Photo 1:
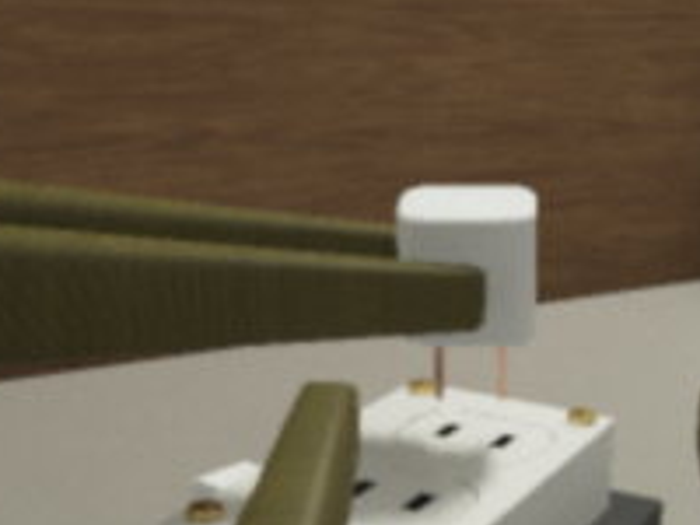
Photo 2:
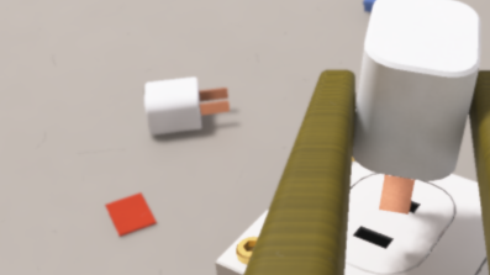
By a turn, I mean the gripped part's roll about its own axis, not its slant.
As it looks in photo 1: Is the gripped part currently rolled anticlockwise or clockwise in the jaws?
clockwise
